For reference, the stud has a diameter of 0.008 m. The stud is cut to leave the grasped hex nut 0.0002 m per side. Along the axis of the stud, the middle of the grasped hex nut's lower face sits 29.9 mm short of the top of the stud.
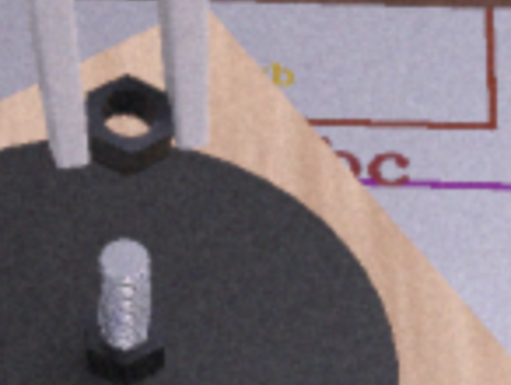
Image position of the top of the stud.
[124, 258]

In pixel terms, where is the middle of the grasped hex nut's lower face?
[125, 138]

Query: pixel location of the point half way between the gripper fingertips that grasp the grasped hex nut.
[128, 143]

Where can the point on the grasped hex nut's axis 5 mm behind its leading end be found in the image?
[128, 119]

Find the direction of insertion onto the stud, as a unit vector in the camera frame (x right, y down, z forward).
[0.01, 0.60, 0.80]

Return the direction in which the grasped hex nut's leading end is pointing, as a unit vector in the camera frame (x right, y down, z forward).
[-0.08, 0.54, 0.84]

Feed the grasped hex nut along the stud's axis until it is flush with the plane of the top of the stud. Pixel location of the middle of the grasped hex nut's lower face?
[124, 258]
